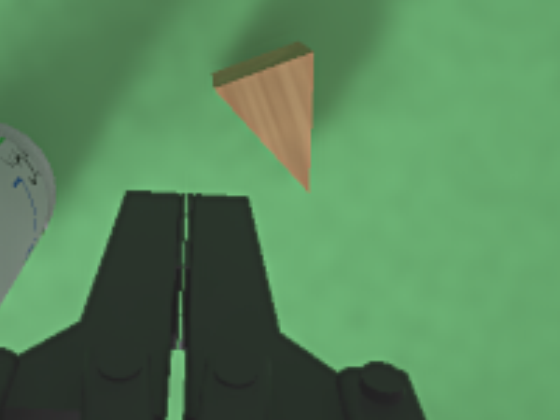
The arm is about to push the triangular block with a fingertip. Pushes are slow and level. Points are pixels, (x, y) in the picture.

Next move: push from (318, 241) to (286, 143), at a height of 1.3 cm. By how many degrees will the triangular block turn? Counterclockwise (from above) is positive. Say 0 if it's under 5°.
0

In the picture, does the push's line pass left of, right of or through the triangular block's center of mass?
Through it

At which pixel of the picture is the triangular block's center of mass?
(273, 101)
